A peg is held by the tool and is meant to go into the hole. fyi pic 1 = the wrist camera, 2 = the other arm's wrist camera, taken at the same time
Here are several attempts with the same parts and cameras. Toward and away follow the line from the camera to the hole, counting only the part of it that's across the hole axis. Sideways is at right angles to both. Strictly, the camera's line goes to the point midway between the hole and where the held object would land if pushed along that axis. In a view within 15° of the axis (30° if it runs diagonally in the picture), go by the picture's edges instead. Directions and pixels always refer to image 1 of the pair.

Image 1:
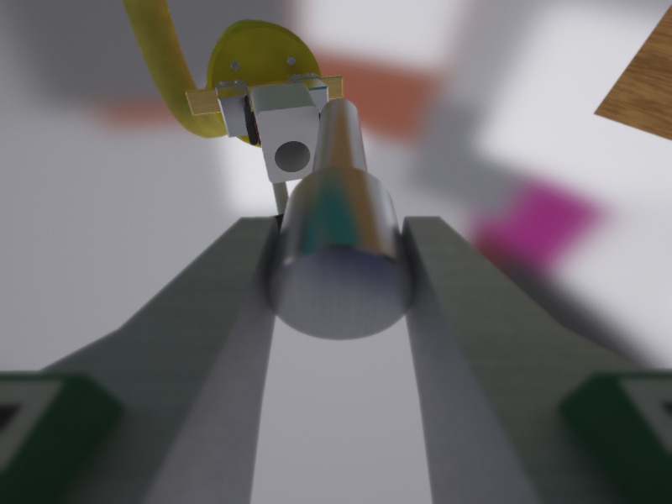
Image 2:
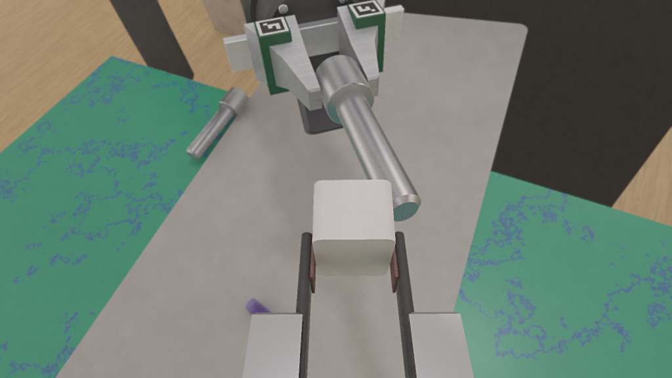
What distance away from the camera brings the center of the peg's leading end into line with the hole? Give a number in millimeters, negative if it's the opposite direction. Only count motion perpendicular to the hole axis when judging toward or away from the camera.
10
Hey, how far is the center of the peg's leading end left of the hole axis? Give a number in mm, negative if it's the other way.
-25
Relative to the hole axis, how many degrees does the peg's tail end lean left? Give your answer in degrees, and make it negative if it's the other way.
12
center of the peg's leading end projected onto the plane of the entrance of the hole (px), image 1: (337, 113)
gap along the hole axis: 3 mm

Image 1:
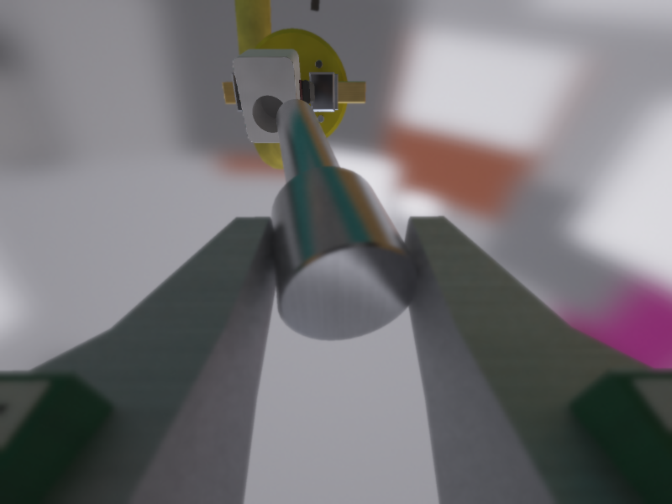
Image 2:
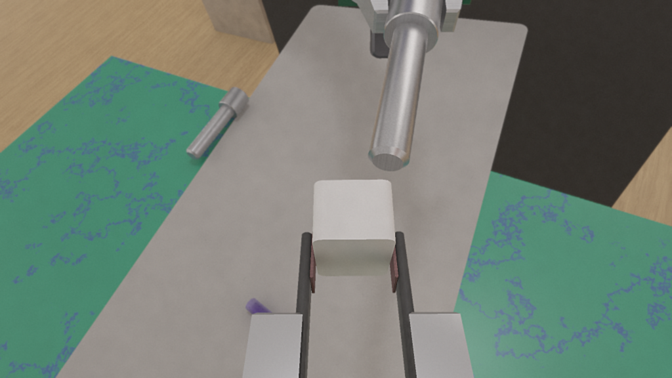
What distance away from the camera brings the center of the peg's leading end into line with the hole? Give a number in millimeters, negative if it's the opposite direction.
10
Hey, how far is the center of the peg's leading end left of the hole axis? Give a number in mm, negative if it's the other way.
-10
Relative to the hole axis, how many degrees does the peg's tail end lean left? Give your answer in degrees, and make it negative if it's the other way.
-10
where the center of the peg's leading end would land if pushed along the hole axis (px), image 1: (299, 106)
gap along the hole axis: 16 mm
